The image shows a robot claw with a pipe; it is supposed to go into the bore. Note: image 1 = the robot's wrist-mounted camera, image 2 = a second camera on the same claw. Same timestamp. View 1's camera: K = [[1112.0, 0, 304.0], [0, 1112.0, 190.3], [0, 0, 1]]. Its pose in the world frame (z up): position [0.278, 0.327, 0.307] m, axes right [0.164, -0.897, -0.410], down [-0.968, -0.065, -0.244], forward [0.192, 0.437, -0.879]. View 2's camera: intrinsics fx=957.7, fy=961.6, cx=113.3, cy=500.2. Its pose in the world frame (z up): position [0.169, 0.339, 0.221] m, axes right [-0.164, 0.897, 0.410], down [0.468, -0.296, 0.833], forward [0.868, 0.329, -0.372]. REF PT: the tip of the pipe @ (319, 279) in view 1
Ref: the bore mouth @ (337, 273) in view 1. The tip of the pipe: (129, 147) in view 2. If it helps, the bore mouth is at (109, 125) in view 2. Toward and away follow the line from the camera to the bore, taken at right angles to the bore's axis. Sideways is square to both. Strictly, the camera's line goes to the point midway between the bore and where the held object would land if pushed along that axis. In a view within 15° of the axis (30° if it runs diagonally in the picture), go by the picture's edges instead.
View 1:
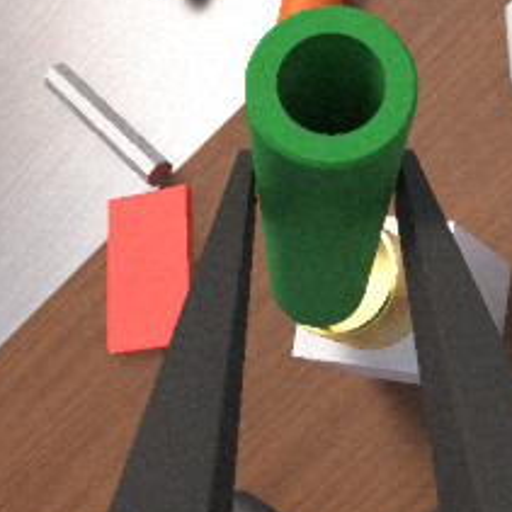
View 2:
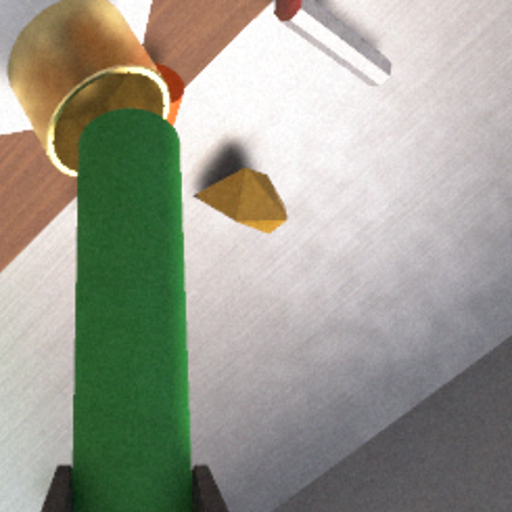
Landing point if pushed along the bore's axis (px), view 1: (337, 287)
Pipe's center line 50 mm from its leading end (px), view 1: (322, 220)
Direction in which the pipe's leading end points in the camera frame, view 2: [0.00, -0.92, 0.39]
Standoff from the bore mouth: 10.2 mm
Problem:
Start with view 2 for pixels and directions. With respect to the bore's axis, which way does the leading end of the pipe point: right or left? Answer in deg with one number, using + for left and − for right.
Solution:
-23
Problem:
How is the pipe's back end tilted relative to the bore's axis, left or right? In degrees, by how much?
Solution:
Left, 23°
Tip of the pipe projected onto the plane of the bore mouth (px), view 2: (109, 113)
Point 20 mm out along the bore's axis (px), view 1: (300, 257)
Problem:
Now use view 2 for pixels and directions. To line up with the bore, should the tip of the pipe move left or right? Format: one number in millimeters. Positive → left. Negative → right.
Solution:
1.2
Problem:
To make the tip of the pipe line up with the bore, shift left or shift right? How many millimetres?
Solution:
Left, 1.2 mm
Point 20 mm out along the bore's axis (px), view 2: (148, 191)
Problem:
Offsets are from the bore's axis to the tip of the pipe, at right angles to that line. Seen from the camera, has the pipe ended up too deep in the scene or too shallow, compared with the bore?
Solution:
Too shallow
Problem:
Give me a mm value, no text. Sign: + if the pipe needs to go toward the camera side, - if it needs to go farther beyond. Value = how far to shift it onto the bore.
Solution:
-2.9
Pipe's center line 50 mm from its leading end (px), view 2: (131, 355)
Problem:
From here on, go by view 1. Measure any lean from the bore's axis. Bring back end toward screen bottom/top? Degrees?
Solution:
Toward screen bottom, 12°
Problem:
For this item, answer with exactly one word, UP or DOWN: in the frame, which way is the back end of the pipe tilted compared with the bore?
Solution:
UP
